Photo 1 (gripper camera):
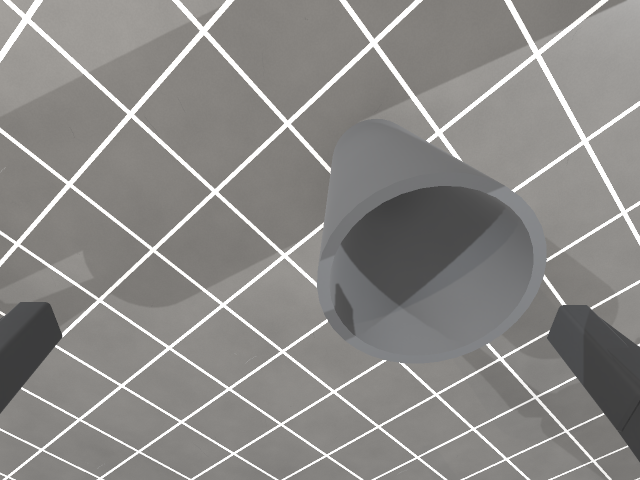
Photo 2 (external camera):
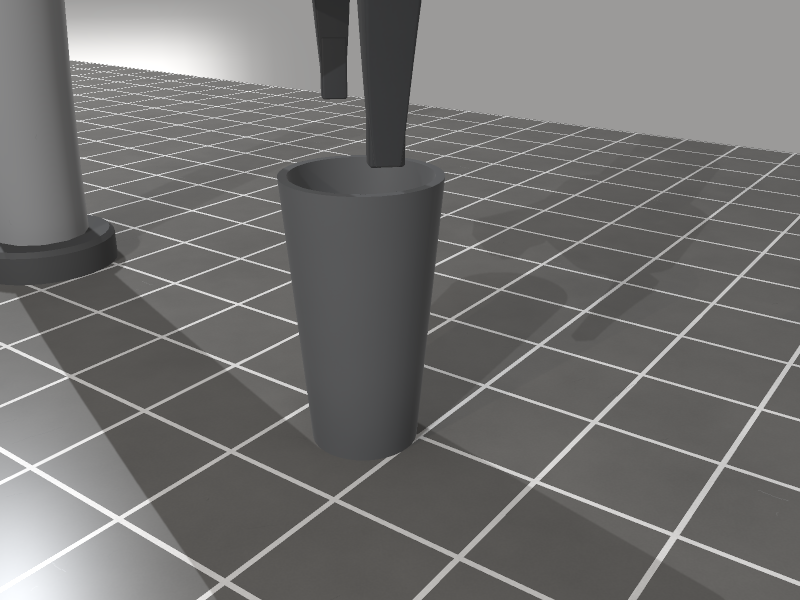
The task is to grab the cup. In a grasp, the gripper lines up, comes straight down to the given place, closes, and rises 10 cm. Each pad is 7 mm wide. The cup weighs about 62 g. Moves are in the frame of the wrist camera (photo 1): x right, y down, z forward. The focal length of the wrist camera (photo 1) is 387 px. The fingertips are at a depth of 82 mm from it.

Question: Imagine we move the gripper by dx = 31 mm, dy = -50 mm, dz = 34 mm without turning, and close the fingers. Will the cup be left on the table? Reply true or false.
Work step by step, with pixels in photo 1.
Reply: Open fingertips: (240, 128) and (586, 134)
Their height above the table: 86 mm
Way in: clear.
The fingers overlap it by 28 mm from their tips.
They only catch its edge, so the first finger pushes it aside.
Answer: true

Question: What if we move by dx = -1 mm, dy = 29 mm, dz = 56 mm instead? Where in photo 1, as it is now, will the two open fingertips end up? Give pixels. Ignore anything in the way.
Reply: (161, 370) and (455, 370)

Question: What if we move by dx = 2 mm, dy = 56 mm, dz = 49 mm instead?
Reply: (162, 456) and (472, 455)

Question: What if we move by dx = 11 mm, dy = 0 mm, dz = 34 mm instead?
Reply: (171, 295) and (519, 298)

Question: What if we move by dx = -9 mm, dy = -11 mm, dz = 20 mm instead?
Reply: (74, 261) and (473, 264)

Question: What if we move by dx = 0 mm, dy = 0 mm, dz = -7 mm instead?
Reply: (33, 327) and (572, 329)

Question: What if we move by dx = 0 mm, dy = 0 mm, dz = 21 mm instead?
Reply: (112, 303) and (504, 305)

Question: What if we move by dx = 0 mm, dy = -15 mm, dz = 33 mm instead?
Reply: (133, 245) and (486, 248)
